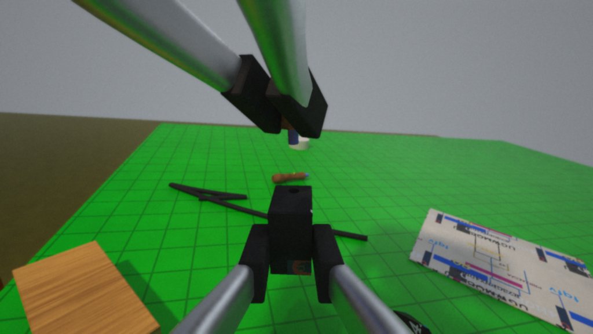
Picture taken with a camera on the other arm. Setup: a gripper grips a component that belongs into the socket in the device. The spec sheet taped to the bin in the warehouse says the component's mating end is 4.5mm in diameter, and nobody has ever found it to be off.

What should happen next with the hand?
It's lined up and straight, so guide it straight in.
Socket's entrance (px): (293, 190)
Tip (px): (293, 143)
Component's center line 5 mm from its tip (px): (293, 132)
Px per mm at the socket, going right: 2.2
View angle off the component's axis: 76.0 degrees
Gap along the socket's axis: 22.6 mm
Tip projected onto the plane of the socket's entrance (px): (293, 190)
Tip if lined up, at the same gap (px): (293, 143)
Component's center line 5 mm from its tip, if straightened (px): (293, 132)
